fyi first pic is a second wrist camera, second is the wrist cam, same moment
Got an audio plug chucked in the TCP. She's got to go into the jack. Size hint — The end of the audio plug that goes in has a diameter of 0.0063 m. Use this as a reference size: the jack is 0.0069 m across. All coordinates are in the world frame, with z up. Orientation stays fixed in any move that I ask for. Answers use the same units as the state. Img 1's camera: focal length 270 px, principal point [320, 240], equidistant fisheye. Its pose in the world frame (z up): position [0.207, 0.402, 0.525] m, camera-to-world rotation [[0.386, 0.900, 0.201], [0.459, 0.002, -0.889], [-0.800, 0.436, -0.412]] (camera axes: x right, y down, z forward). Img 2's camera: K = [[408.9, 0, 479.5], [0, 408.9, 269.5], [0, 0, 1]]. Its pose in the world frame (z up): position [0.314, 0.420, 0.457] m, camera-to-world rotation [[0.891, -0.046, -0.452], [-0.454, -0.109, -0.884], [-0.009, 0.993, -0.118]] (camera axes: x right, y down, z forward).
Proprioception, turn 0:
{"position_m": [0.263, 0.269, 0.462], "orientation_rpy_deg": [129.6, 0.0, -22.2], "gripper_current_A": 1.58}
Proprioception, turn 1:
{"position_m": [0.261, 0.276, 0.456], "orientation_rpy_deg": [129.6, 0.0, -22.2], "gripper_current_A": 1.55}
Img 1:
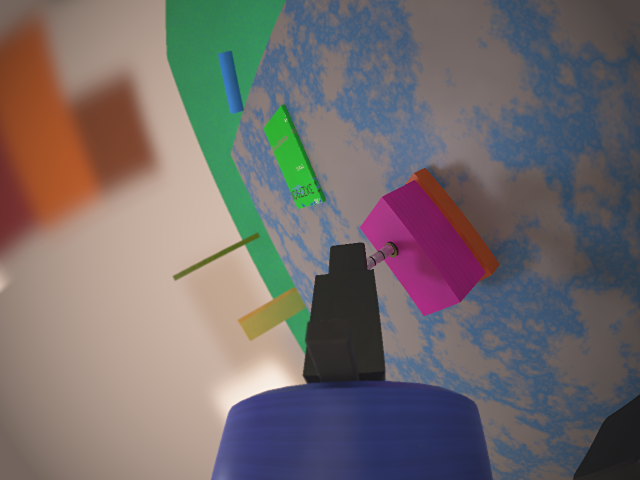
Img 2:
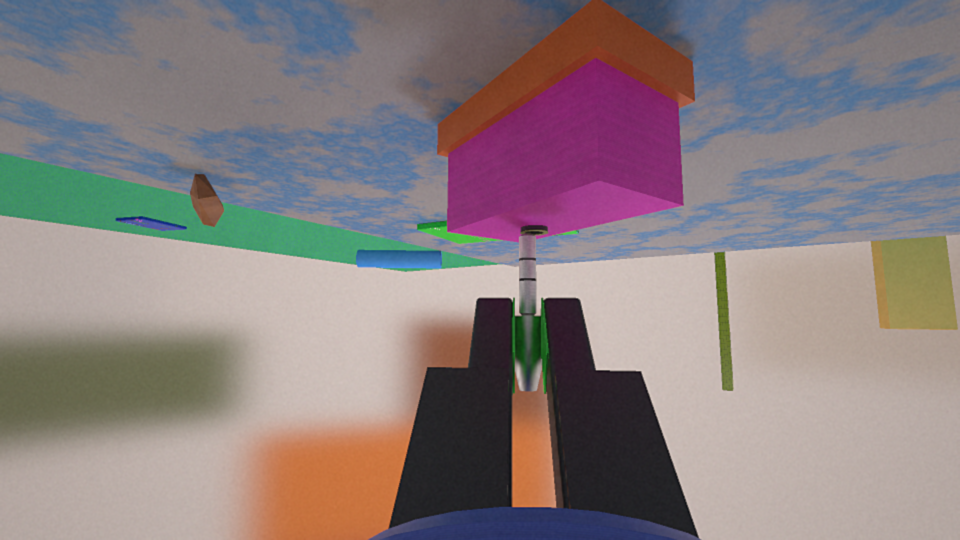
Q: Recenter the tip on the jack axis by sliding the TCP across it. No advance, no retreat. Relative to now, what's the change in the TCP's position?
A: [0.002, -0.002, 0.000]

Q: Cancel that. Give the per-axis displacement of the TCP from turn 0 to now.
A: [-0.002, 0.007, -0.006]
